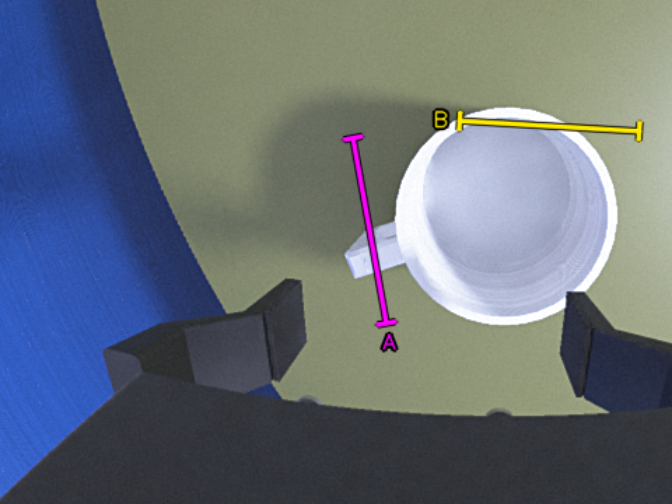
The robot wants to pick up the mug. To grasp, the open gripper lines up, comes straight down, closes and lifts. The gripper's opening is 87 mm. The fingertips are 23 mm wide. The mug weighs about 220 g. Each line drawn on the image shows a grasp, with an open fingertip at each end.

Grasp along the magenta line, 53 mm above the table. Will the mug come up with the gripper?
Yes
